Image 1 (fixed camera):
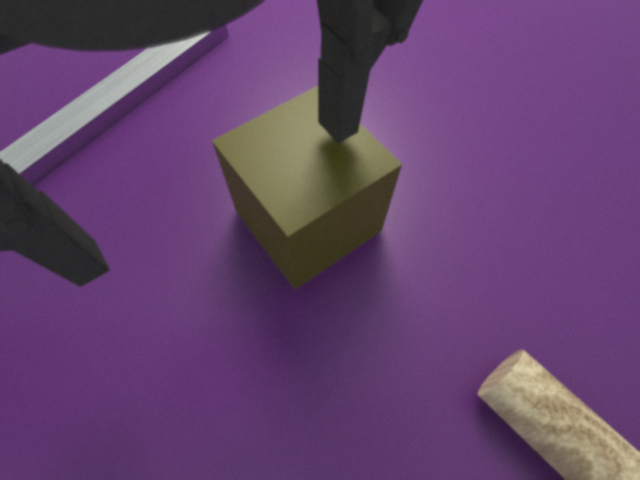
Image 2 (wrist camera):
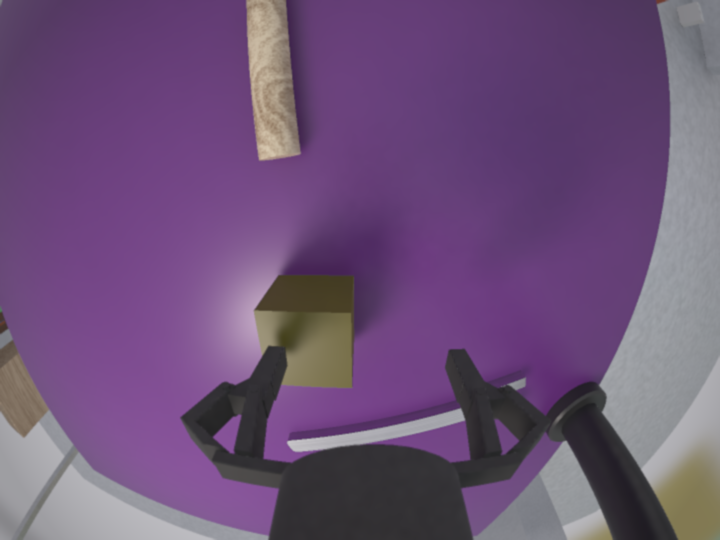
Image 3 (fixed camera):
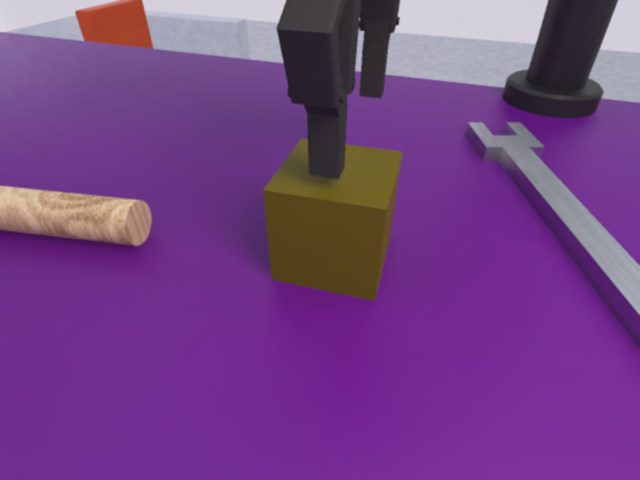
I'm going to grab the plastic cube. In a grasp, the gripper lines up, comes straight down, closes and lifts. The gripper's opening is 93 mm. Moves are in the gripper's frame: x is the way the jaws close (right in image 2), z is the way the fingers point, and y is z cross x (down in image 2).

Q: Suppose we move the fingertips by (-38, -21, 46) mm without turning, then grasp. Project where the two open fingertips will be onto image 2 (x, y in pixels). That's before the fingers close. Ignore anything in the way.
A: (247, 288) and (380, 292)

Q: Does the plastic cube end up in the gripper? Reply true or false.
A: true

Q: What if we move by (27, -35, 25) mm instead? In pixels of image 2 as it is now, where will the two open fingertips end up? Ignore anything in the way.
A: (335, 284) and (485, 286)

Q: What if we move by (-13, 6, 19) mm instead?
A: (274, 344) and (418, 348)

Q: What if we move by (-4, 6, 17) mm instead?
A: (287, 347) and (433, 350)

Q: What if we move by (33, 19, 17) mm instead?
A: (345, 366) and (481, 363)
